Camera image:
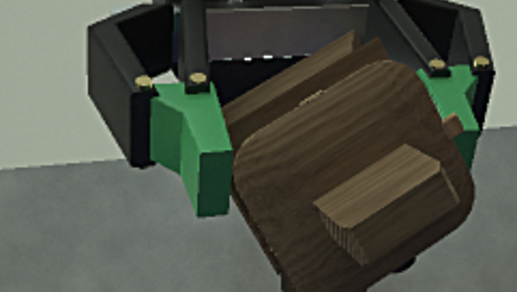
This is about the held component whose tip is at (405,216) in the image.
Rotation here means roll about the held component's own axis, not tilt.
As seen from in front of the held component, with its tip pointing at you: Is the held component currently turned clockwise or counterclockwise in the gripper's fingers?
counterclockwise
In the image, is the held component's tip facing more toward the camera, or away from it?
toward
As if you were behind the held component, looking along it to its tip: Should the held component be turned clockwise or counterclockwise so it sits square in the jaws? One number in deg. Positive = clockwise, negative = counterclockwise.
-27
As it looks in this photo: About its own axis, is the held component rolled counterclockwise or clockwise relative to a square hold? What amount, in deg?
counterclockwise, 27 degrees
